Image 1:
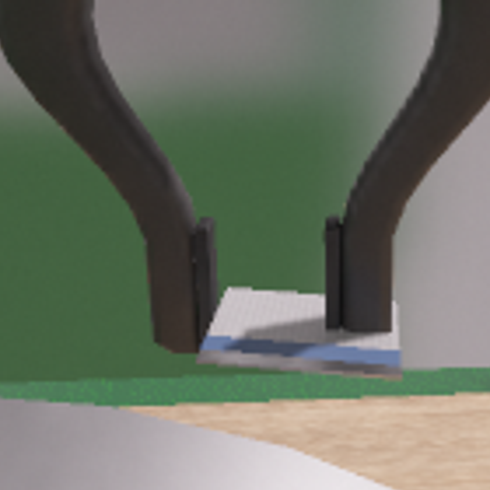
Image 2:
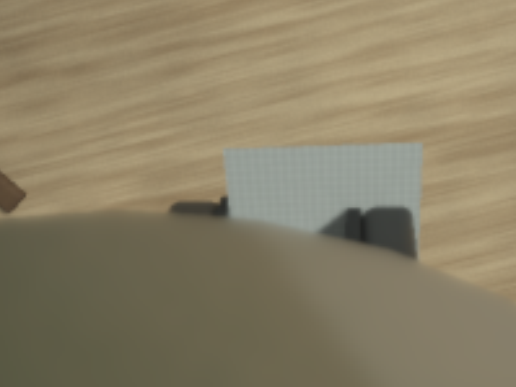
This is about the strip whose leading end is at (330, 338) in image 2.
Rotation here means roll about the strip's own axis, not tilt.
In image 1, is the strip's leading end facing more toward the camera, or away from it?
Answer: Toward

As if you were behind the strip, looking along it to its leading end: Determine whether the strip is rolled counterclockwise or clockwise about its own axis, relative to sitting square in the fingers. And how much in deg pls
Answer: 4.8 deg counterclockwise
